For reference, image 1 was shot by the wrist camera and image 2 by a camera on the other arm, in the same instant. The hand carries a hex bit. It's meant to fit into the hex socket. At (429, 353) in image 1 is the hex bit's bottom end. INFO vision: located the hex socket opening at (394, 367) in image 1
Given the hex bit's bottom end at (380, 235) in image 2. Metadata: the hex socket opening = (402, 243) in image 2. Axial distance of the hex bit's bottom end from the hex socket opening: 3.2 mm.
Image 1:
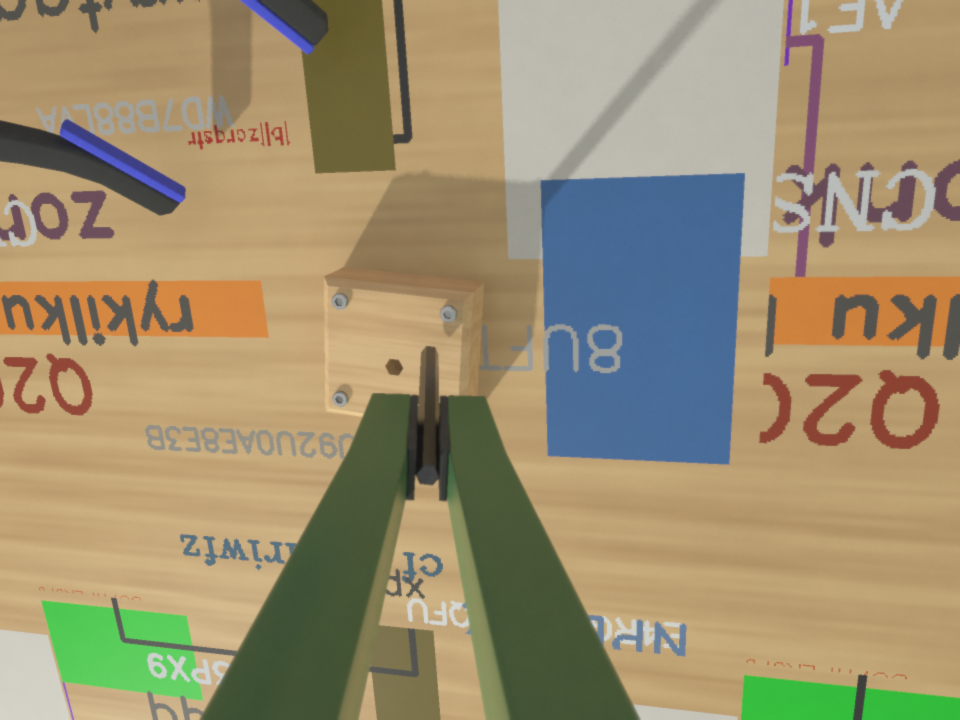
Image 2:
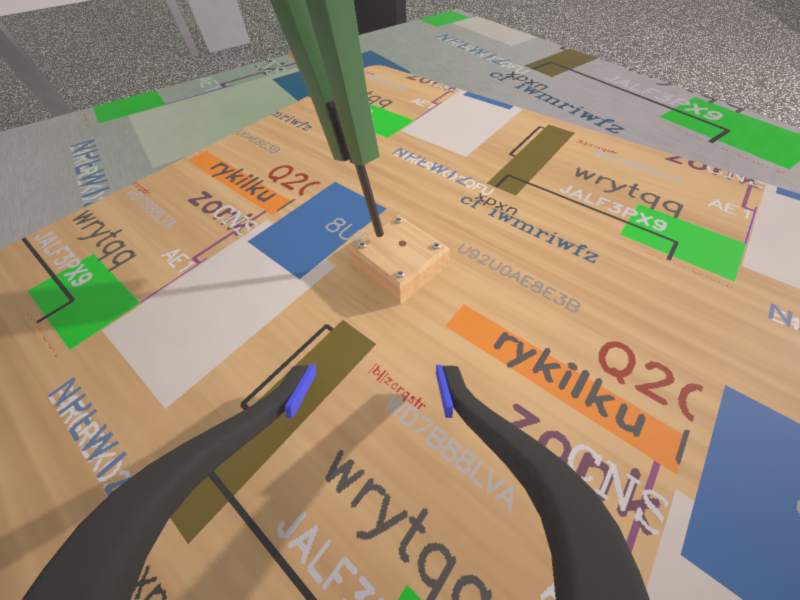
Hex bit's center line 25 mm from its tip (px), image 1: (429, 390)
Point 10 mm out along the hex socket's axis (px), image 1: (381, 379)
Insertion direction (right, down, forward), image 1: [0.22, -0.30, 0.93]
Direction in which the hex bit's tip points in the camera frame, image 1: [-0.06, -0.34, 0.94]
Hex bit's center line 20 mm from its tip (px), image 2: (370, 201)
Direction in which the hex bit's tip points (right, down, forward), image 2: [0.21, 0.72, 0.66]
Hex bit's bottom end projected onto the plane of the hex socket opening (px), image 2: (380, 239)
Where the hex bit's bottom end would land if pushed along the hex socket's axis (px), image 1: (433, 349)
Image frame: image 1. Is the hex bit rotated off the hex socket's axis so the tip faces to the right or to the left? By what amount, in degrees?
16° left
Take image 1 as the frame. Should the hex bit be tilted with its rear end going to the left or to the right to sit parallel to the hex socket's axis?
Left
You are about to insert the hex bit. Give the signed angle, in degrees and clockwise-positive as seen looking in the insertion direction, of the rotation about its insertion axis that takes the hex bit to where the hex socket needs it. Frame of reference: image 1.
-6°
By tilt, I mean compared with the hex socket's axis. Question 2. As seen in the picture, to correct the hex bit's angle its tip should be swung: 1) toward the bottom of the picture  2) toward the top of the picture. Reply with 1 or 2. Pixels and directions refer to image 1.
1
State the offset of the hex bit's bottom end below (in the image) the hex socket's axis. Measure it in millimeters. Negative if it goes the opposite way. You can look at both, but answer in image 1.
-5.6
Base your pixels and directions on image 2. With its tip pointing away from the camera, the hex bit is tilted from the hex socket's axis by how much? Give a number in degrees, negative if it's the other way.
-13
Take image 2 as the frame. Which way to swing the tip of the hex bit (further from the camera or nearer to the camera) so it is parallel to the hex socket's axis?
Further
